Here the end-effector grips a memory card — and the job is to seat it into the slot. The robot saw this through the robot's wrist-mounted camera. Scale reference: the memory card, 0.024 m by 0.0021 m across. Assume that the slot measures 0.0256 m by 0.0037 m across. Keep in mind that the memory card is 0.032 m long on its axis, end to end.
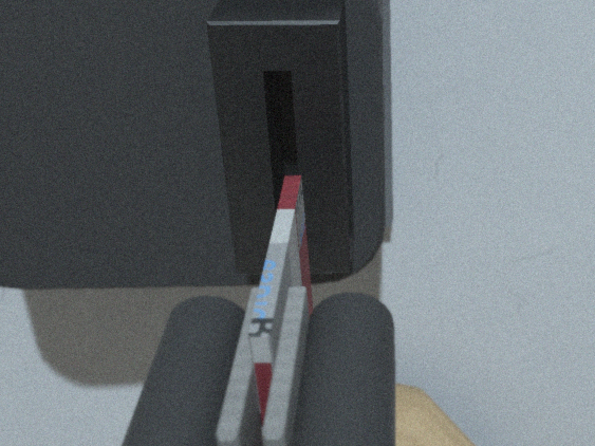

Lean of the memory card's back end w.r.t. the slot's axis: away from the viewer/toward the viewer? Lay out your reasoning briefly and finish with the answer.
If it were straight, the memory card would be seen about 33° from end-on
It's seen about 35° from end-on
Its back end leans 35 - 33 = 2° away from the viewer, so its leading end points toward the viewer
So: away
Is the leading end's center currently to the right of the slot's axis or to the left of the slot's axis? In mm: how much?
right, 4.8 mm
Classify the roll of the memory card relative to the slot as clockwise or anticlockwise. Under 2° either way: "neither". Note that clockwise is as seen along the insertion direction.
neither
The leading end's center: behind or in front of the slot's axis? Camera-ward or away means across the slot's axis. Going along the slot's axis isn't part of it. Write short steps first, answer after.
Leading end at (300, 251), slot at (283, 158)
Gap along the axis ≈ 7.5 mm
Pushed straight in, it lands at (305, 223)
Its miss has a component of 60.0 px away from the viewer
Scale that way ≈ 6.18 px/mm
Offset = 60.0 / 6.18 = 9.7 mm
So: behind
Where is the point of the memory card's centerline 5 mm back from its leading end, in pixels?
(296, 273)
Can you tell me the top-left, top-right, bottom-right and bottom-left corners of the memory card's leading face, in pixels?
(285, 175), (301, 174), (314, 320), (299, 321)
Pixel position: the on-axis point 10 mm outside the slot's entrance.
(275, 192)
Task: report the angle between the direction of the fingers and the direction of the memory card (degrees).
0°
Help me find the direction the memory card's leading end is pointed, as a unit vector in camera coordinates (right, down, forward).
[-0.03, -0.49, 0.87]
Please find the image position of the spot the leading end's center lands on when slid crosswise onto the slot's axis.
(277, 183)
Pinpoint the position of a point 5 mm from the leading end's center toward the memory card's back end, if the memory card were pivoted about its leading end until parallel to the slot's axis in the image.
(297, 272)
